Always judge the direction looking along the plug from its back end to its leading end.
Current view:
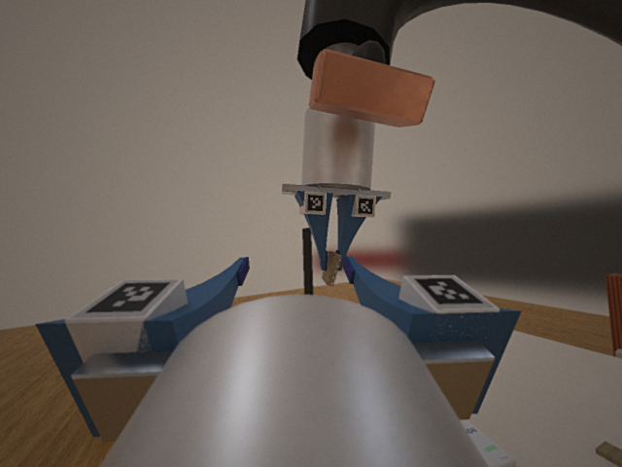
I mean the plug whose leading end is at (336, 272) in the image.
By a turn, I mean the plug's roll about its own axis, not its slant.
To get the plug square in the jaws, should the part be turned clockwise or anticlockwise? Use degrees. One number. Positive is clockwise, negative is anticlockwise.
12.7
